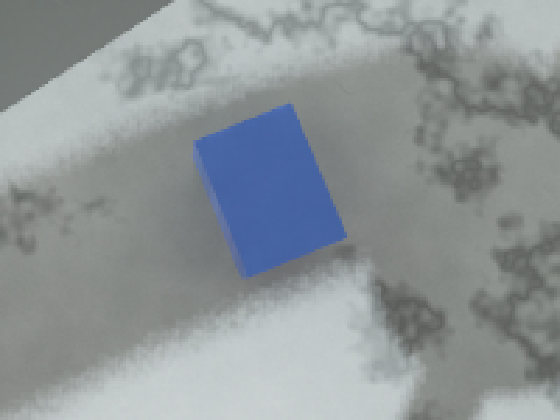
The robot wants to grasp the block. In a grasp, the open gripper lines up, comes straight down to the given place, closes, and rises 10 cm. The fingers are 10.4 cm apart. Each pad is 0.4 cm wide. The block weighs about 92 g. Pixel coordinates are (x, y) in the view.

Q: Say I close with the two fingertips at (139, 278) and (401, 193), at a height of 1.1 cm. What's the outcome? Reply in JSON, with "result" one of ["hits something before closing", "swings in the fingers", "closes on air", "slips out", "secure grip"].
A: {"result": "secure grip"}
